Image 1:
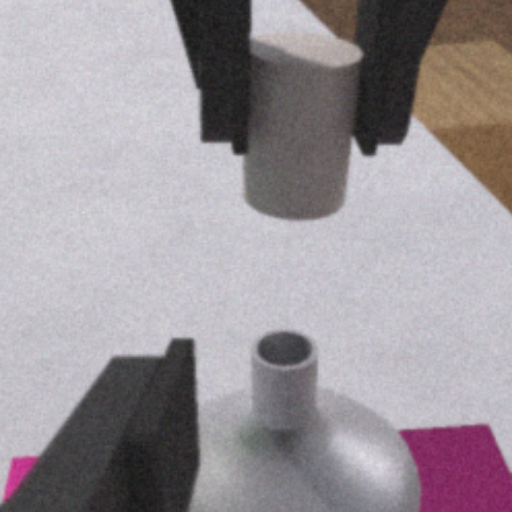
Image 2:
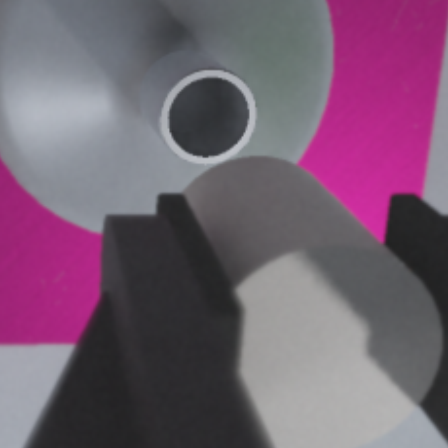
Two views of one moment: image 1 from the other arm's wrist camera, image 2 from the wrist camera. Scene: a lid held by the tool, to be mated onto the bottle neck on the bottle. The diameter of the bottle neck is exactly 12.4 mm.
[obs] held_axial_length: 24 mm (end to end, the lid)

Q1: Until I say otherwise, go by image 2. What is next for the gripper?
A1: Tilt the lid's rear end 3° to the right, pivoting on its leading end. Move the lid 2 mm to the right and 6 mm toward the top of the picture. Then slide it straight on.
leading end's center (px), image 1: (293, 197)
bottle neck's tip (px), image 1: (284, 348)
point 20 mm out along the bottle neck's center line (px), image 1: (285, 253)
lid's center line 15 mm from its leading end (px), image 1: (300, 108)
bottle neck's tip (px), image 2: (208, 117)
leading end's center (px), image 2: (249, 239)
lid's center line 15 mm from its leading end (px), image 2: (290, 303)
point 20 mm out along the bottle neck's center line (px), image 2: (255, 159)
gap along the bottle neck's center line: 27 mm
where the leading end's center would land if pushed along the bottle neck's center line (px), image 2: (189, 167)
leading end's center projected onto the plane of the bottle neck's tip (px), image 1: (291, 327)

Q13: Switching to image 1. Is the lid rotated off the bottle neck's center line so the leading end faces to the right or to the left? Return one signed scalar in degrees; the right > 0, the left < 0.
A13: -3

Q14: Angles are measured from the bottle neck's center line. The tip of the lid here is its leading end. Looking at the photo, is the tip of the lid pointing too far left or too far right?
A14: It's pointing too far left.
